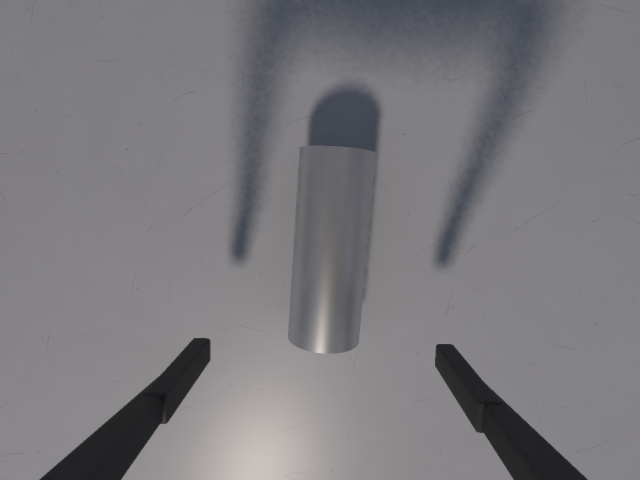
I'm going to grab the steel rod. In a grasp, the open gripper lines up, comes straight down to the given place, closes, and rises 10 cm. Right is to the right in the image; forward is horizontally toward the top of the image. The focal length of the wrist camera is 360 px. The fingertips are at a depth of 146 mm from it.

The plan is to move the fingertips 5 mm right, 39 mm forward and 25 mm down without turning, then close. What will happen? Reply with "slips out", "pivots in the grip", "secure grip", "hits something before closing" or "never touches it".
secure grip

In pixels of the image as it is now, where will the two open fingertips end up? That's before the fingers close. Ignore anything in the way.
(234, 246) and (432, 250)

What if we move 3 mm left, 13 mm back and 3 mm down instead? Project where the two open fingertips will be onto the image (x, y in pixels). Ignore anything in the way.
(206, 376) and (423, 381)

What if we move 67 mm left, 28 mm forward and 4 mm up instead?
(34, 284) and (267, 289)

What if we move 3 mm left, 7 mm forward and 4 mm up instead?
(199, 337) and (430, 342)
